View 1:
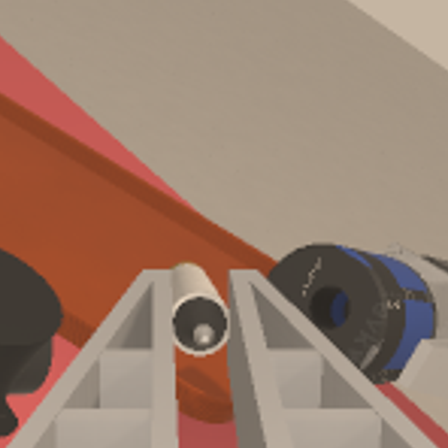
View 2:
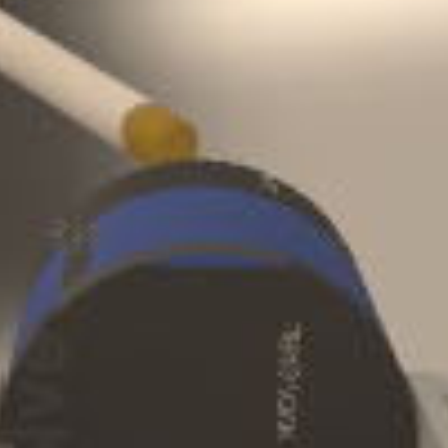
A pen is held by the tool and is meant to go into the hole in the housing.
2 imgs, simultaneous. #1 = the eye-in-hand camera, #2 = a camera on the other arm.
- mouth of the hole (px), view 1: (329, 307)
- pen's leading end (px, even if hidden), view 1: (185, 282)
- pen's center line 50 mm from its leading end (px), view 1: (194, 307)
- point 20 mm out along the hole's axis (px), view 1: (293, 303)
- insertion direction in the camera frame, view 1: [0.52, 0.04, 0.86]
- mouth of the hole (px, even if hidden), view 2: (179, 299)
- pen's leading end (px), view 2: (176, 150)
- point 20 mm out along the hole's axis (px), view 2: (176, 248)
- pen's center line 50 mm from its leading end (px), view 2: (8, 45)
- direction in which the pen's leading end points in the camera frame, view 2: [0.52, 0.43, -0.74]
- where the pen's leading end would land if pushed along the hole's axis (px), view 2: (186, 286)
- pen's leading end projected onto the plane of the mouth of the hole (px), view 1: (330, 301)
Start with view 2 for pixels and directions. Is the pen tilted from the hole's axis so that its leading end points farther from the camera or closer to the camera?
farther
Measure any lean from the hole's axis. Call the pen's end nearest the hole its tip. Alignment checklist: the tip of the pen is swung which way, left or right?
right
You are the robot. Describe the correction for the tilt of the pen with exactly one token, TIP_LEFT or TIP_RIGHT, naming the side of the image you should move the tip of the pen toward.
TIP_LEFT
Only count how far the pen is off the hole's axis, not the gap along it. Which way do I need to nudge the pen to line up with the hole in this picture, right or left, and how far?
Left, 1 mm
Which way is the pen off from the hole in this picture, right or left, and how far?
Right, 1 mm
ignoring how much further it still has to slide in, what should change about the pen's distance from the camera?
make it farther
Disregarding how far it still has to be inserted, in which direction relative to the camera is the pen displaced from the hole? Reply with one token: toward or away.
toward
